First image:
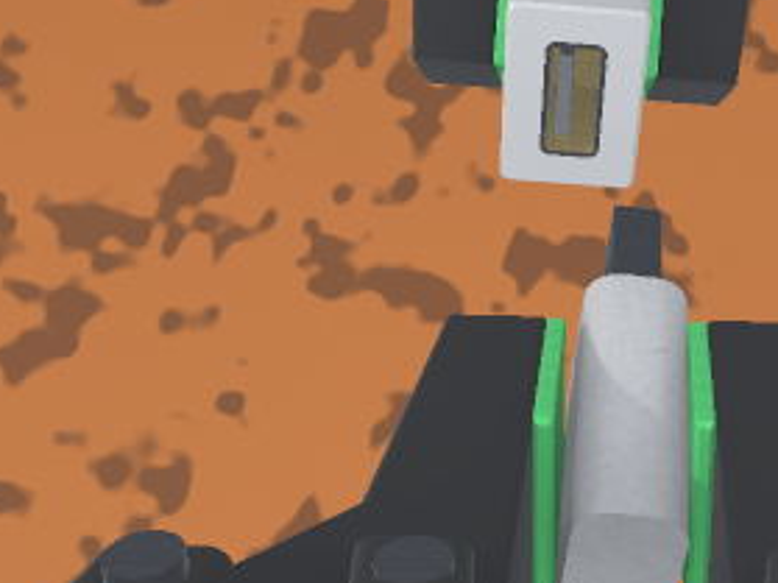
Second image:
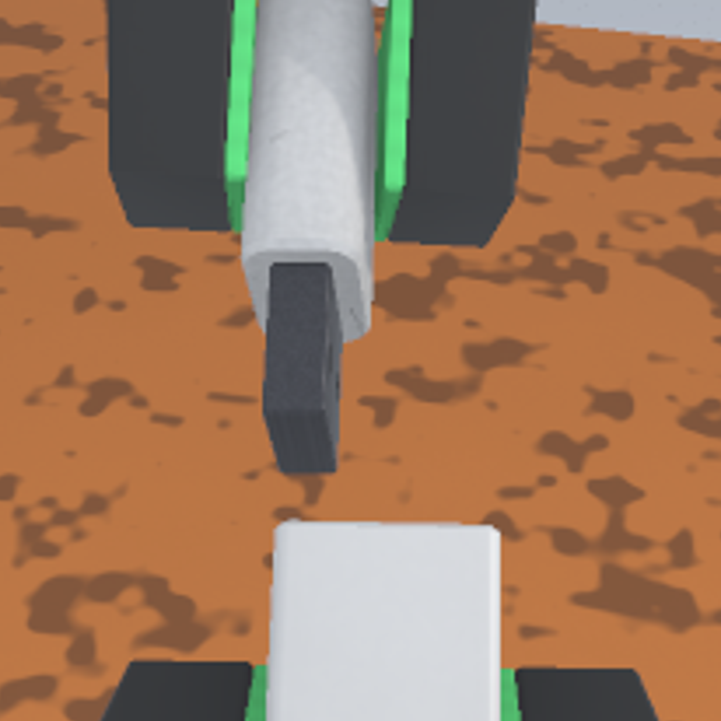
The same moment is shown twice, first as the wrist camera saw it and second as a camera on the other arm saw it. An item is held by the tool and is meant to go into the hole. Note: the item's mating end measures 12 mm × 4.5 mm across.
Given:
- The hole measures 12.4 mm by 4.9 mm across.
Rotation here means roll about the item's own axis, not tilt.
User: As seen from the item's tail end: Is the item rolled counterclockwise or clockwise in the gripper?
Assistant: Clockwise

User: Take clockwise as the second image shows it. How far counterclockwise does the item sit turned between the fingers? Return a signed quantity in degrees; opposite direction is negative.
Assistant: 7

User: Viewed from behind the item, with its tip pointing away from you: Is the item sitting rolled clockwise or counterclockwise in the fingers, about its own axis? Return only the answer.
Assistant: Clockwise
